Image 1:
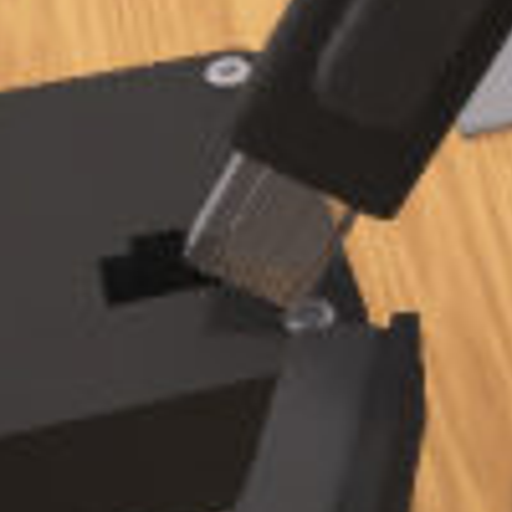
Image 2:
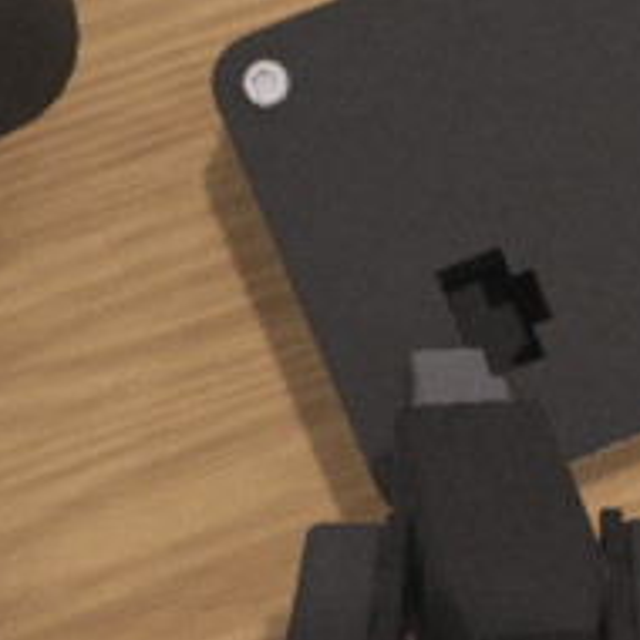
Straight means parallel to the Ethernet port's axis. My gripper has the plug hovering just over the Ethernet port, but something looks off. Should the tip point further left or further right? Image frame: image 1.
Further right.
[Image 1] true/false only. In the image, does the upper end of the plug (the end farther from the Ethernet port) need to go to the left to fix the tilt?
true
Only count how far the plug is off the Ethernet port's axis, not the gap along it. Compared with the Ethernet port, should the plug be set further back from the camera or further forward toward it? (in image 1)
Further back
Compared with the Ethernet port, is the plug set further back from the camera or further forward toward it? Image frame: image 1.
Further forward
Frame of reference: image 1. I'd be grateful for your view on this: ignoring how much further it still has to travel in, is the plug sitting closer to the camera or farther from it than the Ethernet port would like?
closer
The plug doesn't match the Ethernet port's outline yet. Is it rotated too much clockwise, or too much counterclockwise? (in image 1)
It's rotated too much clockwise.
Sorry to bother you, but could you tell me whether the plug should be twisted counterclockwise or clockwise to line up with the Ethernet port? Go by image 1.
Counterclockwise
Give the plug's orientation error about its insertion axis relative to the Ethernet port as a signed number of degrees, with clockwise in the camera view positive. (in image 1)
21.9°
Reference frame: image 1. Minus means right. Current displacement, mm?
-7.1 mm
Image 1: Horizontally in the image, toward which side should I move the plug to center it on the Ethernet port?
The left.
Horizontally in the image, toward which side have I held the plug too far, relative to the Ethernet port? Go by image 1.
The right.
